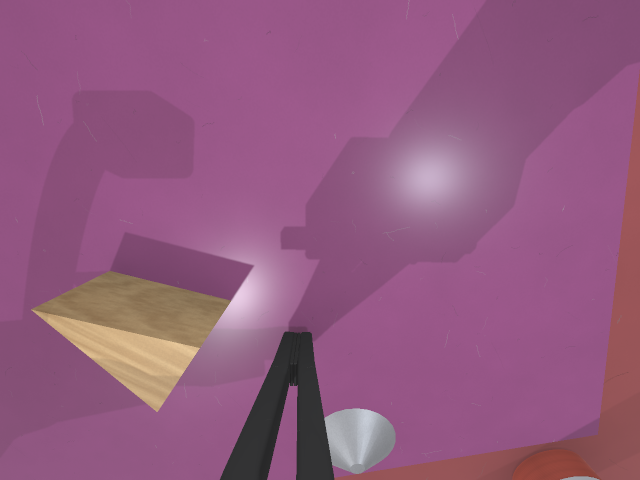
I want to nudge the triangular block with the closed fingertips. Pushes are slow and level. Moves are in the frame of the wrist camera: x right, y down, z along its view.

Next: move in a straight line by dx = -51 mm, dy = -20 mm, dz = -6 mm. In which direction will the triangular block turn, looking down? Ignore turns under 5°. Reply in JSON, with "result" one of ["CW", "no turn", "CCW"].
{"result": "CCW"}
